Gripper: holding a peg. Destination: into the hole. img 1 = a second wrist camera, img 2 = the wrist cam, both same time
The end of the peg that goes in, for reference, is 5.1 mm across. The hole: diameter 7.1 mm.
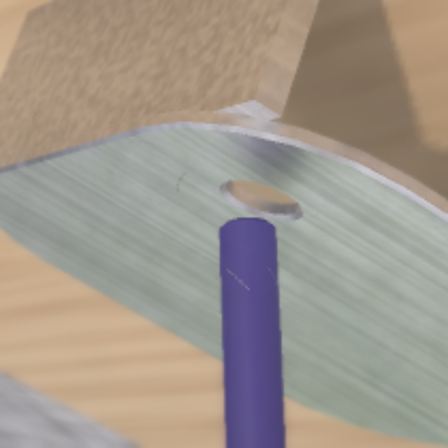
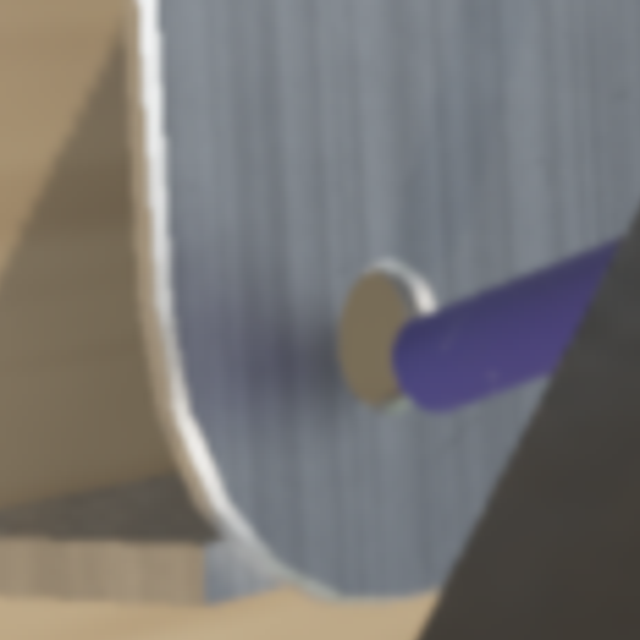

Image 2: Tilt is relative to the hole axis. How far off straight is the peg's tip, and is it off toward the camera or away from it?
13°, away from the camera
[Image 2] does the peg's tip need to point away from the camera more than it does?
no
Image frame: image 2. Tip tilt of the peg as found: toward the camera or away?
As found, the tip is tilted 13° away from the camera.
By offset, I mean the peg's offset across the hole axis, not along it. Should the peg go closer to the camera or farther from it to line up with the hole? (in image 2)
Farther
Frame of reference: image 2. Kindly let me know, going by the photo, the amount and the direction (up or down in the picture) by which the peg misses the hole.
Down, 1.5 mm
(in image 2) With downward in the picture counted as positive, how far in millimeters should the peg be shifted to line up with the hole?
-1.5 mm
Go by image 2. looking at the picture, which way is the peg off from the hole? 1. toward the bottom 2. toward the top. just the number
1
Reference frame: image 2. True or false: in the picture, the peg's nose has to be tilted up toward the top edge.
True
